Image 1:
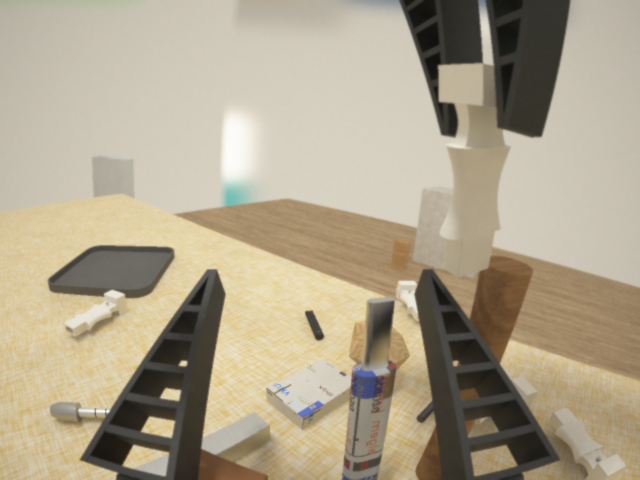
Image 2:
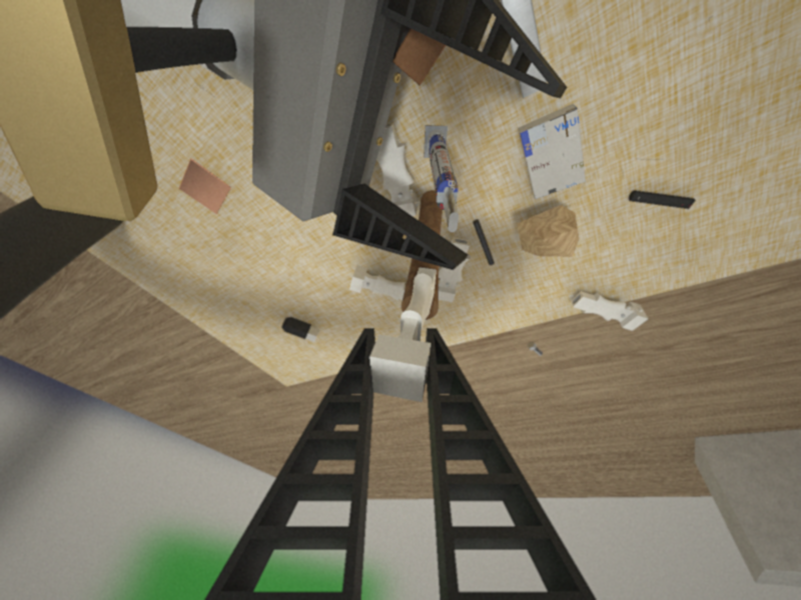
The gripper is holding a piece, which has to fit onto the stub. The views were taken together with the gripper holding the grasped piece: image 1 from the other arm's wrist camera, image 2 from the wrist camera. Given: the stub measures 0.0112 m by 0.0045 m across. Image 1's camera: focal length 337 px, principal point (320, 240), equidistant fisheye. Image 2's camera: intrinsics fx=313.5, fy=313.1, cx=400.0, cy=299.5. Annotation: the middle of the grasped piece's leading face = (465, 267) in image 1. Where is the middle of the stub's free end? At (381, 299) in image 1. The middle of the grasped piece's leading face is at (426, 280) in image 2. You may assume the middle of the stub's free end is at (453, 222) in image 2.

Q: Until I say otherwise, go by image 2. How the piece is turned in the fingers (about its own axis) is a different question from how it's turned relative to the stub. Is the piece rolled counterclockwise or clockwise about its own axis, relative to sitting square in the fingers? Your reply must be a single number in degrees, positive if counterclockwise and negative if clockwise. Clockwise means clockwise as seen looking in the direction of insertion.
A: -1
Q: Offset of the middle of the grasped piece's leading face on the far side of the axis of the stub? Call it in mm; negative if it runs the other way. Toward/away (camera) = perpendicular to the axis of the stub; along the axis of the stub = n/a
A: +25
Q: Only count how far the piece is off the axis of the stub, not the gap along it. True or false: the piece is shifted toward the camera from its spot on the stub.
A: False
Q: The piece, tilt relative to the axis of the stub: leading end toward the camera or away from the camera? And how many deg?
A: 11 deg away
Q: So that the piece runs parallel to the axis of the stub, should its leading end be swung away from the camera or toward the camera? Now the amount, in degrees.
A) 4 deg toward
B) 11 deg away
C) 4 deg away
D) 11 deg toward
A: D
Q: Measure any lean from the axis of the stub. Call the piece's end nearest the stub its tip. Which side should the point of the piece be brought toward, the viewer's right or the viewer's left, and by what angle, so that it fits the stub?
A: The viewer's left, 11°
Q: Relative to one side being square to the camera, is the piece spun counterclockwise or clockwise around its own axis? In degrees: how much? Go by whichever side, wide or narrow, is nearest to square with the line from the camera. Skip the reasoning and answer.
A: 10 deg counterclockwise
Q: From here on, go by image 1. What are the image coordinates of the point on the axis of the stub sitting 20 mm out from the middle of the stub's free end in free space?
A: (385, 245)
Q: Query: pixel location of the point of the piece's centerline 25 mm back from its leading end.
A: (475, 202)
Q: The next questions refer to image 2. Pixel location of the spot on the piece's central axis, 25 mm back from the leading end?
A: (418, 308)
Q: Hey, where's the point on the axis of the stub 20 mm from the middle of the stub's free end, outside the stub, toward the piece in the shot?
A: (458, 245)
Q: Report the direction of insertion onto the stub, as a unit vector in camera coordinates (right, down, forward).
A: [0.00, -0.71, 0.70]
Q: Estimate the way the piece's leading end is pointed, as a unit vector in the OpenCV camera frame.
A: [0.22, -0.58, 0.79]
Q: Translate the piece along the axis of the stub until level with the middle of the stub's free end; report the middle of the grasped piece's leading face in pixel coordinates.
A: (425, 265)
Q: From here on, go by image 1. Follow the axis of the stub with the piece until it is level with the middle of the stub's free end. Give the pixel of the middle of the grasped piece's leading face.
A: (461, 301)
